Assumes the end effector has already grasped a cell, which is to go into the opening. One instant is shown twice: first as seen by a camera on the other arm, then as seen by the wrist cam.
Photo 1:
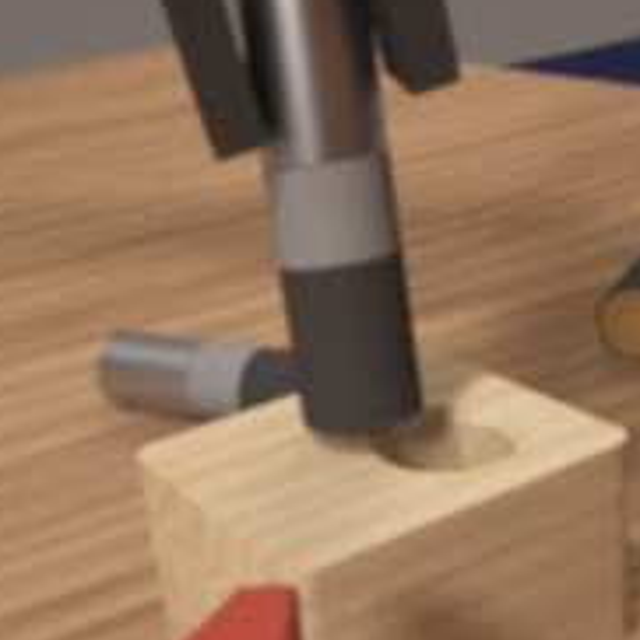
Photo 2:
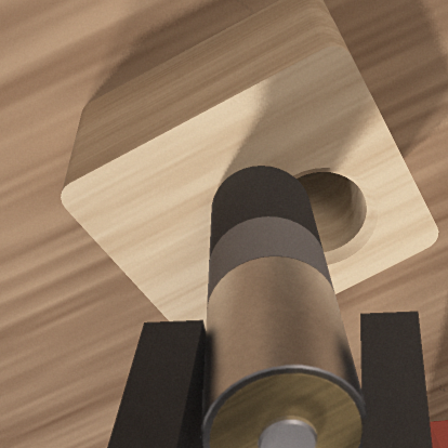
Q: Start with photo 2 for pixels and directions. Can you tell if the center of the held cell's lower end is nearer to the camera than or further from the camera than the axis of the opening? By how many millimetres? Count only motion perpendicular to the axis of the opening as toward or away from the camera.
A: Nearer, 6.4 mm
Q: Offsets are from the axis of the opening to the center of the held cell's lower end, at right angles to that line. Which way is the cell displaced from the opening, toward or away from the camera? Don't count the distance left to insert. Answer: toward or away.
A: toward
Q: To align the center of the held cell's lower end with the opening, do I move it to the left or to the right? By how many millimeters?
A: Right, 10.8 mm
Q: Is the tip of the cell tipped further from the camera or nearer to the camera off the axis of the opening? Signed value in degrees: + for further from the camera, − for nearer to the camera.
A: 9.8
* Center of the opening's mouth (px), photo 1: (447, 437)
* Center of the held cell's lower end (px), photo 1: (363, 416)
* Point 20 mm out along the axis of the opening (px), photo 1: (438, 310)
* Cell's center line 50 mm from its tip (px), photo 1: (313, 75)
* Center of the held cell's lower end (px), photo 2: (261, 211)
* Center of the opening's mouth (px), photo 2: (321, 219)
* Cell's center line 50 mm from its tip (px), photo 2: (278, 360)
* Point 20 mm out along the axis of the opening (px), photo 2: (338, 279)
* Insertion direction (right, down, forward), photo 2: [-0.22, -0.58, 0.78]
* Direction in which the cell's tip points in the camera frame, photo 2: [-0.20, -0.44, 0.88]
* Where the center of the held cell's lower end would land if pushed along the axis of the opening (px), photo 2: (260, 203)
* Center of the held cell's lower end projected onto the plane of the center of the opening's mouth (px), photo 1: (365, 434)
